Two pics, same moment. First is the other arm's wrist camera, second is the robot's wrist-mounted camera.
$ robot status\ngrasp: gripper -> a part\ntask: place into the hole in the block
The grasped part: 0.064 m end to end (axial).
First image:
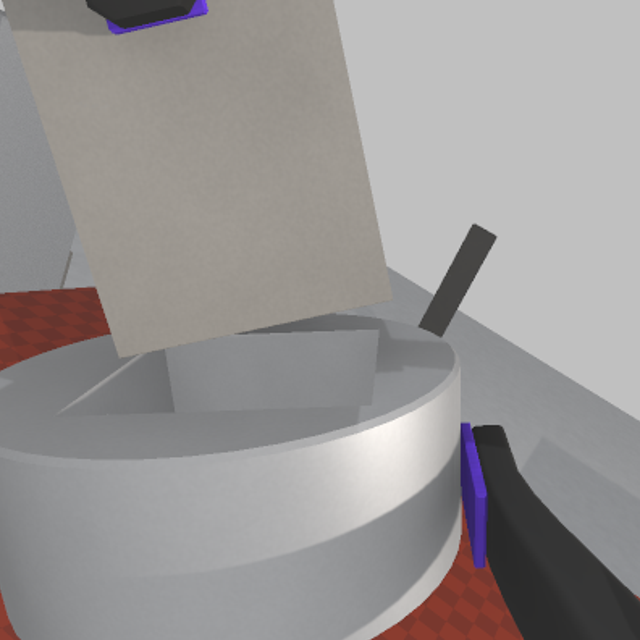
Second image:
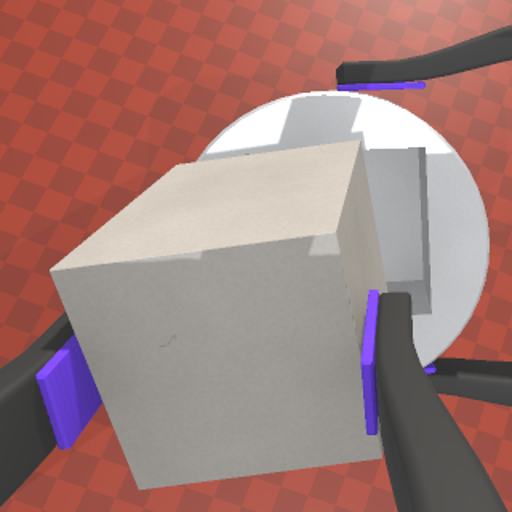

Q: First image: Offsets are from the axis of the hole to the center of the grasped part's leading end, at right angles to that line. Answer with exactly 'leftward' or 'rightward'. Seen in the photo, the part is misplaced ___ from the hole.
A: rightward
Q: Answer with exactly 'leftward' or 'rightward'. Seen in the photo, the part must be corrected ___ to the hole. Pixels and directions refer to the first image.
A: leftward
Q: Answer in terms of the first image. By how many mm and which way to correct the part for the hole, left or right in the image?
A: 5.8 mm left
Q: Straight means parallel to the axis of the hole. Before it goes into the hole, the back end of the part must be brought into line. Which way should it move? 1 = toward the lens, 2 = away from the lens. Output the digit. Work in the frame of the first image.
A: 1
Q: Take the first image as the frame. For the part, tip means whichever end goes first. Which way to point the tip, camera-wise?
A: Away from the camera.
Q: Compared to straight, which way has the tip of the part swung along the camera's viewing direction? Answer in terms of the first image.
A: Toward the camera
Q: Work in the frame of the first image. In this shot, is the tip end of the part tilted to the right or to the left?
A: It's tilted to the right.
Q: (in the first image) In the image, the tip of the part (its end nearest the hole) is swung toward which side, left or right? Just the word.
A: right
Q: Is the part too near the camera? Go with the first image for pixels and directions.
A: No
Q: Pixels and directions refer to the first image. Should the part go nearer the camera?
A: Yes
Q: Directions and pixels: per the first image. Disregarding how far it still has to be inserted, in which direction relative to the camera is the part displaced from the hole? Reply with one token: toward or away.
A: away
